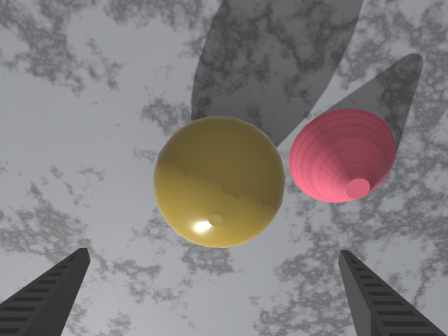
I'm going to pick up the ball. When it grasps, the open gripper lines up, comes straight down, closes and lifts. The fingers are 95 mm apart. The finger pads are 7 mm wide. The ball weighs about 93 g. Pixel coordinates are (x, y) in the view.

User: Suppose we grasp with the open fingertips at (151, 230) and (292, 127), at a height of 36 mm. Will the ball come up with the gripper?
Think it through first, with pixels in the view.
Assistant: Way in: clear.
The fingers overlap it by 31 mm from their tips.
Width at the pads: 66 mm
Once gripped, the pads press on it about 10° from head-on.
Weight: about 93 g
Center of mass: (219, 181), 1 mm horizontally from the middle of where it's gripped
The pads can hold that.
Answer: Yes.
